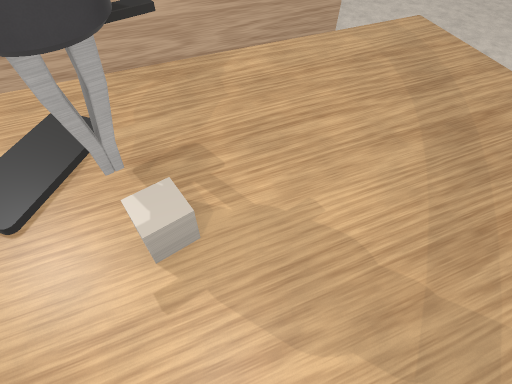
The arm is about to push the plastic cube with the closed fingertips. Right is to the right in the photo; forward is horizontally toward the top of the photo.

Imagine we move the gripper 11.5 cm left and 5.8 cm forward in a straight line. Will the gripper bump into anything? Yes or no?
No
